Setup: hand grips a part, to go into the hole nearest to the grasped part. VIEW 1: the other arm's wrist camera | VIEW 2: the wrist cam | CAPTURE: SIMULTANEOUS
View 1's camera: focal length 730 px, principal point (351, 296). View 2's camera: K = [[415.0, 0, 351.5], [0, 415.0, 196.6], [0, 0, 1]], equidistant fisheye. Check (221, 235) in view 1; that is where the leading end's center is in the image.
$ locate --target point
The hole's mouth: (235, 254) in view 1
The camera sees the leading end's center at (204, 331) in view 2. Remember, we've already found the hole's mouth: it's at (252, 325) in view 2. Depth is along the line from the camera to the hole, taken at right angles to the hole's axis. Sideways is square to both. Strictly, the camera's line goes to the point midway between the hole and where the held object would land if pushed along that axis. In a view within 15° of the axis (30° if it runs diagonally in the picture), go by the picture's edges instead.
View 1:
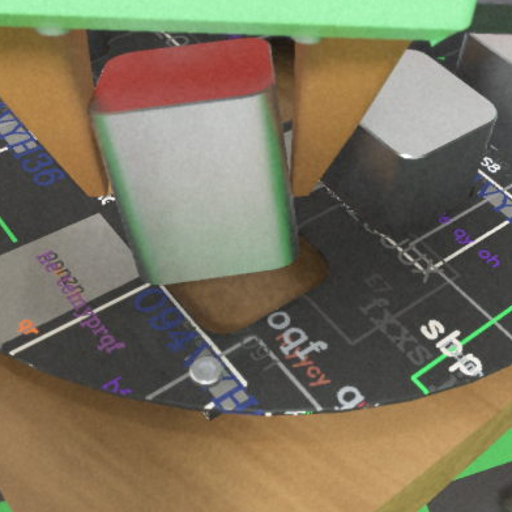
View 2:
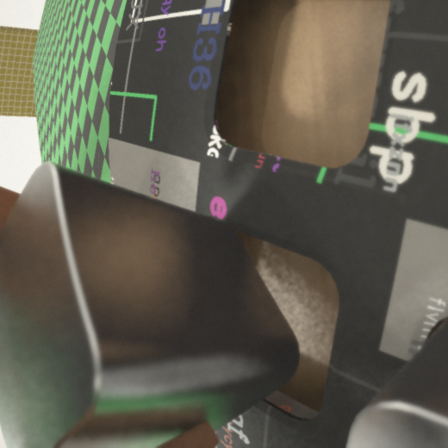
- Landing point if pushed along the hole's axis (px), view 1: (221, 262)
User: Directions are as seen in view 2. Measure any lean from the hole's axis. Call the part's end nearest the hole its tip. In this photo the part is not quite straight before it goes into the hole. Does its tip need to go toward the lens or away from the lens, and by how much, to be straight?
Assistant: Toward the lens, 13.1°
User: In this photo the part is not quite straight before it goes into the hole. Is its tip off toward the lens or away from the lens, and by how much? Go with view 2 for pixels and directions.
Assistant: Away from the lens, 13.1°
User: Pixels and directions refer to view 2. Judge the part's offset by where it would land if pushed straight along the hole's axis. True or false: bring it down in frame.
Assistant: True
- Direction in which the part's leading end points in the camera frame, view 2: [0.39, 0.25, 0.88]
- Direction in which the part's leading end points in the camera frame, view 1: [0.08, 0.80, 0.60]
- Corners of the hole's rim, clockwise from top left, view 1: (128, 239), (253, 182), (341, 269), (215, 341)
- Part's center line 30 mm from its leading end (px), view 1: (192, 105)
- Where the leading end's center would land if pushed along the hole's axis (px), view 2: (237, 318)
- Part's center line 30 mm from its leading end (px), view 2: (59, 327)
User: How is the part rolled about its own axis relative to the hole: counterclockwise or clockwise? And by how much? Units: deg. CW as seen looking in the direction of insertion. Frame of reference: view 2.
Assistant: Clockwise, 33.7 degrees
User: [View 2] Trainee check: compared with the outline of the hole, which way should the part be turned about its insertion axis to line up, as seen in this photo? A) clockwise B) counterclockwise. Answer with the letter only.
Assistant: B
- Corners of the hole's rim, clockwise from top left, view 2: (198, 217), (342, 272), (314, 433), (193, 359)
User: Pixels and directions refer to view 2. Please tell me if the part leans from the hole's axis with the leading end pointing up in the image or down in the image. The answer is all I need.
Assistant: Down
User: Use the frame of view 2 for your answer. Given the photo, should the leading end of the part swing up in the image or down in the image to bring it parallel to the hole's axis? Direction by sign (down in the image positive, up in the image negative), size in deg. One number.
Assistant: -14.0
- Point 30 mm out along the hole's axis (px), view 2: (121, 381)
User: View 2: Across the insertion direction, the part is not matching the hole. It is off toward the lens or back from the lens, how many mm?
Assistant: Back from the lens, 3 mm.
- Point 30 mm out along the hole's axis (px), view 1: (236, 155)
